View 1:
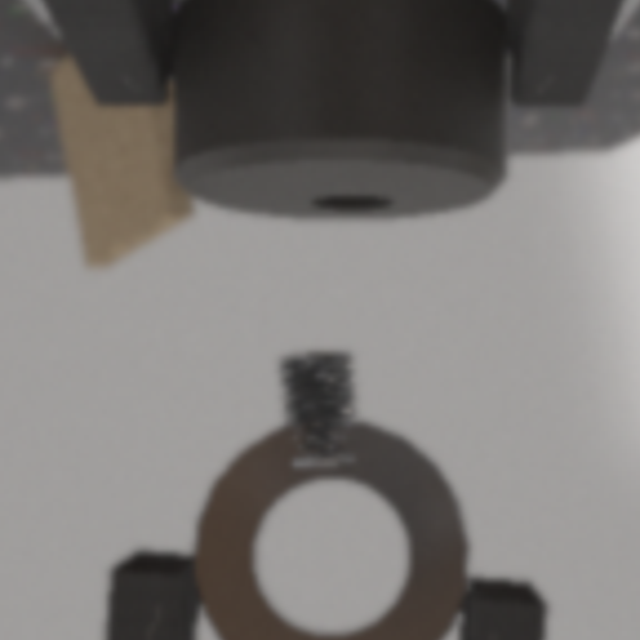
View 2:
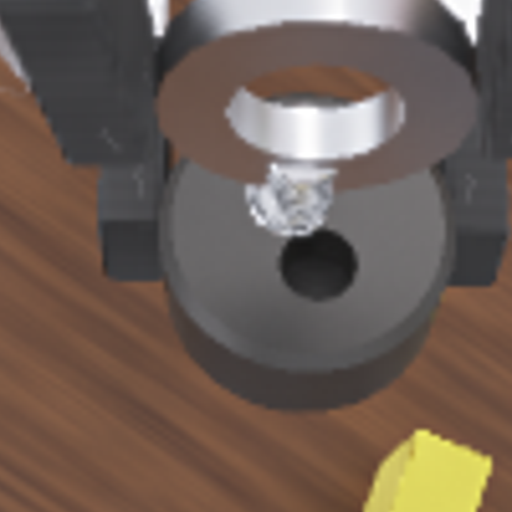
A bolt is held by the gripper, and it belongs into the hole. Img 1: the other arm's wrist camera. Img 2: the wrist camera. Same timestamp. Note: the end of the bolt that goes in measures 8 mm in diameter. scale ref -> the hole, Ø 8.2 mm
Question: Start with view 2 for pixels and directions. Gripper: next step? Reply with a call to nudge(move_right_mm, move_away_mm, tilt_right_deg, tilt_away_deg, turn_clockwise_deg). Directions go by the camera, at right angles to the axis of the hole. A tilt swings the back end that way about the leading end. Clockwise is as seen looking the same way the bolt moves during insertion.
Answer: nudge(3.6, 0.1, -5, -4, 0)
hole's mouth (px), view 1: (352, 203)
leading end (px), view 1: (315, 356)
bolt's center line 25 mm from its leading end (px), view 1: (337, 612)
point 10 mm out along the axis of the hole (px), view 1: (352, 303)
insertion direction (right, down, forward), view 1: [0.00, -1.00, 0.05]
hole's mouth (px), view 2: (318, 264)
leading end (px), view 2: (288, 200)
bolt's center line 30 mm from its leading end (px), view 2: (335, 15)
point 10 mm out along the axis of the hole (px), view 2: (323, 225)
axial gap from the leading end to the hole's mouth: 15.3 mm
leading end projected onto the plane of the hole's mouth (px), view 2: (284, 261)
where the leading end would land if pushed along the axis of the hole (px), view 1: (315, 202)
